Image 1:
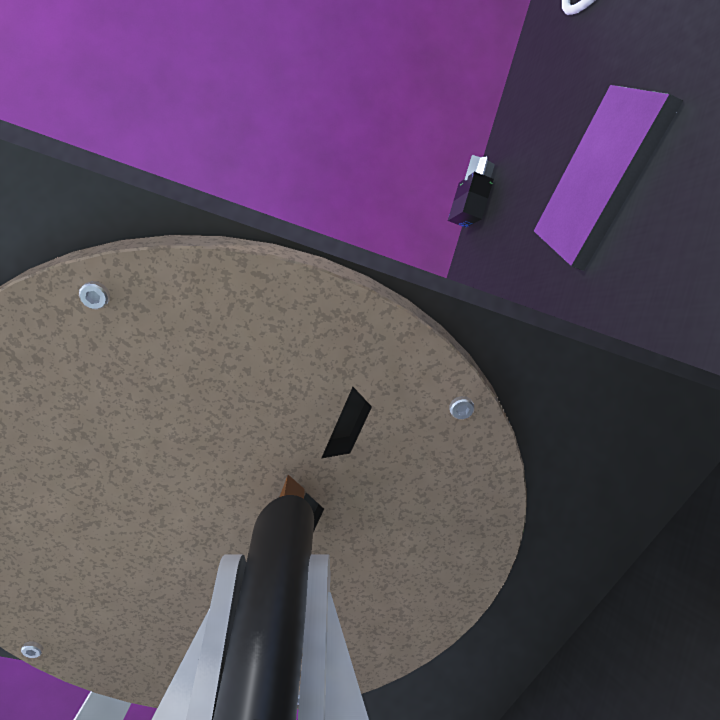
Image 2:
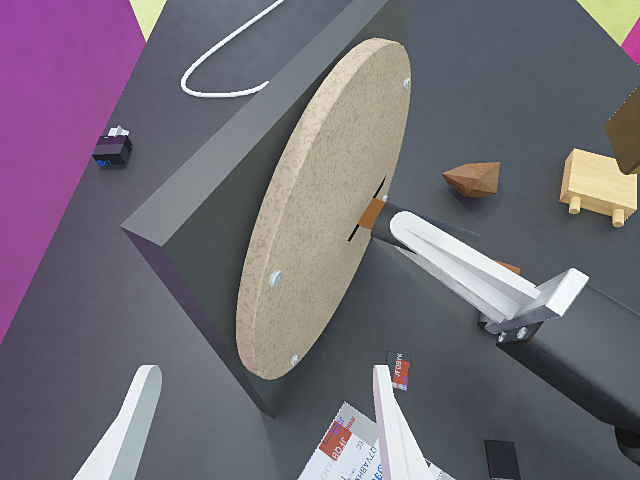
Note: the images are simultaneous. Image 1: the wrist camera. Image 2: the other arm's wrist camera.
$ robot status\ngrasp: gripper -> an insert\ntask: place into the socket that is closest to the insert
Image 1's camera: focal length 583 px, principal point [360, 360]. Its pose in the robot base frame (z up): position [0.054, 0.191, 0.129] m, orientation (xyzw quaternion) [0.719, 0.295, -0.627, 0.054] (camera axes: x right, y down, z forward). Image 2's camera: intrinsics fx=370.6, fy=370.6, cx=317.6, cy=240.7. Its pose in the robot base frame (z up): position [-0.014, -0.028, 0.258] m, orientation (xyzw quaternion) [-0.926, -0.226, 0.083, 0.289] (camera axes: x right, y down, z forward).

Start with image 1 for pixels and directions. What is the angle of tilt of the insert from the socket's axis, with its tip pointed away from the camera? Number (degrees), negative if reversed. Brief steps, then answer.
If it were straight, the insert would be seen about 44° from end-on
It's seen about 44° from end-on
Its rear end leans 44 - 44 = 0°
Answer: 0
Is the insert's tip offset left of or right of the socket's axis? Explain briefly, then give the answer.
Tip at [286, 504], socket at [304, 525]
Gap along the axis ≈ 1.7 mm
Pushed straight in, it lands at [287, 499]
Its miss has a component of 18.6 px left
Scale that way ≈ 4.01 px/mm
Offset = 18.6 / 4.01 = 4.6 mm
Answer: left
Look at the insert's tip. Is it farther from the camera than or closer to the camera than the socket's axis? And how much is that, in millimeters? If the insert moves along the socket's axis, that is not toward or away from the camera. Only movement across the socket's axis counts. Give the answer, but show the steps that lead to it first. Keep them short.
Image 1: tip at [286, 504], socket at [304, 525]
Image 2: tip at [365, 213], socket at [355, 229]
Let g be the gap along the axis, d the offset away from image 1's camera, and s the offset to the right in image 1
s ≈ -4.6 mm
In image 1 it looks -4.7 mm out along the axis: 0.71 g + 0.7 d + 0.01 s = -4.7
In image 2 it looks 1.4 mm out along the axis: 0.98 g - 0.07 d + 0.19 s = 1.4
Solving: g = 1.7 mm, d = -8.4 mm
Answer: 8.4 mm closer
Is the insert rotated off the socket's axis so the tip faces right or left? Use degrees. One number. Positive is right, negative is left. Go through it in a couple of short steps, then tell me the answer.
Tip at [286, 504]
30 mm back along its center line: [270, 612]
If it were straight, that would be at [276, 611]
The difference has a component of 6.0 px left
At about 5.05 px/mm, that's 6.0 / 5.05 = 1.2 mm
Its rear end leans asin(1.2 / 30) = 2° that way, so its tip points right
Answer: 2
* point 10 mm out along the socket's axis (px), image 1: [302, 556]
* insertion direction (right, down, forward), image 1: [-0.04, -0.49, 0.87]
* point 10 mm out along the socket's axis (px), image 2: [373, 236]
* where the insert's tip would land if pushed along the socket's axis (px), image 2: [362, 212]
